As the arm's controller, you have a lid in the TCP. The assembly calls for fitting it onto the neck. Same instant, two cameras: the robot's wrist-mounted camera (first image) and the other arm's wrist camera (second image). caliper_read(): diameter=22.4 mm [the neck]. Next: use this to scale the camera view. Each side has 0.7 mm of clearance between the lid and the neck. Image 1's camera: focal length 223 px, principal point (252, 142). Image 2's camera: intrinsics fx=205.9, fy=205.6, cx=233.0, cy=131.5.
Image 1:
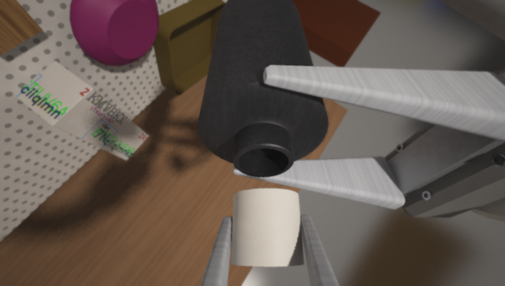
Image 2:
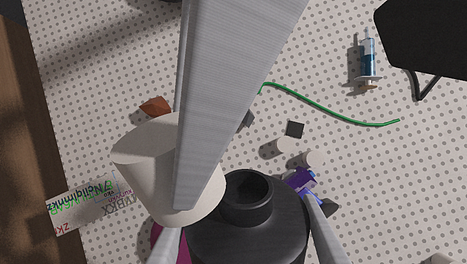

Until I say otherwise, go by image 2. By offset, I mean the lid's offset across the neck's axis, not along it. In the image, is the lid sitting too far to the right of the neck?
No
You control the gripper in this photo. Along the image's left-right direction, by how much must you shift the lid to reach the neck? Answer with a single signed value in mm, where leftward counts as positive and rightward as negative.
-20.8 mm
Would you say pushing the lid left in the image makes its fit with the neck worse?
Yes
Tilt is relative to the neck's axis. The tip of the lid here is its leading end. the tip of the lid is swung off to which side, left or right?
right
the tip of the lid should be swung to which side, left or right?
left
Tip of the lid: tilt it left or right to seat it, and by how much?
Left by 12°
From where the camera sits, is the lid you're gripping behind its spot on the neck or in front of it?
In front
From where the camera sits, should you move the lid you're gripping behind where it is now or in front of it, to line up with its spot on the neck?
Behind
